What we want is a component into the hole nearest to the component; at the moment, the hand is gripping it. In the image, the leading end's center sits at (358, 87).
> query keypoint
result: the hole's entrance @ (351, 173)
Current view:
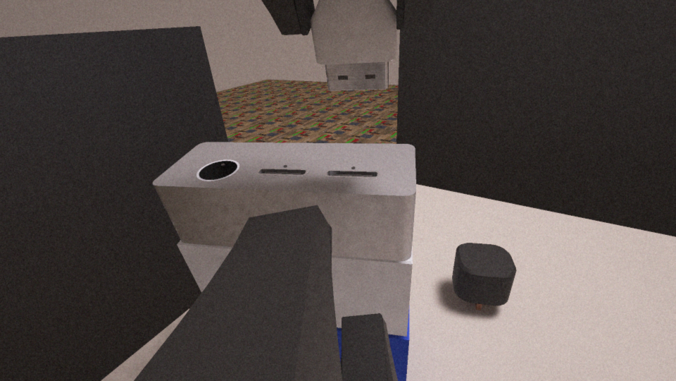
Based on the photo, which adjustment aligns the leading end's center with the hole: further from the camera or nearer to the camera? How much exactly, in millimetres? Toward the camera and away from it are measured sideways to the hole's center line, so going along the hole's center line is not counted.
1 mm further
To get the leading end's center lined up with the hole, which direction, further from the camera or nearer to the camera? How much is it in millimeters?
1 mm further
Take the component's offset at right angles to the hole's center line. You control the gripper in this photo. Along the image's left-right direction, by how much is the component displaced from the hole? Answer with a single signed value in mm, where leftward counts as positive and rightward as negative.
-5 mm
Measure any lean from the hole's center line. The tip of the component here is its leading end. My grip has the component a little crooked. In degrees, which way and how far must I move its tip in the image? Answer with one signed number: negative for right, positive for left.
2°
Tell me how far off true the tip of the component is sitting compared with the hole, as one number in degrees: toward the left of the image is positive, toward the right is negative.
-2°
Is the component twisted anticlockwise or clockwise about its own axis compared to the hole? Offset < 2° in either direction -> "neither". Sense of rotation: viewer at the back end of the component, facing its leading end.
neither
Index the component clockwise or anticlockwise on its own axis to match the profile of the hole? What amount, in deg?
0°
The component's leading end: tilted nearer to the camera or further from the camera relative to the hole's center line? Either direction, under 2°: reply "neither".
further
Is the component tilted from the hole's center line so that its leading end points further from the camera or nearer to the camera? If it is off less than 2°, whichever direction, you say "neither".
further
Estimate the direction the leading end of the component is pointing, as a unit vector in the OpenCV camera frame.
[0.12, 0.71, 0.70]
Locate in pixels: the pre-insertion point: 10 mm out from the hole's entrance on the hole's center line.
(350, 154)
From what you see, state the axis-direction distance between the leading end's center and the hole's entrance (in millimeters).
40
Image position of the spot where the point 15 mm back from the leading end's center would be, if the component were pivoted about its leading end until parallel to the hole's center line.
(356, 46)
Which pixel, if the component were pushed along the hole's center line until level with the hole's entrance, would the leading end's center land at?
(361, 174)
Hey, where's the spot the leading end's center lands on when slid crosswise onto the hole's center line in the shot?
(346, 88)
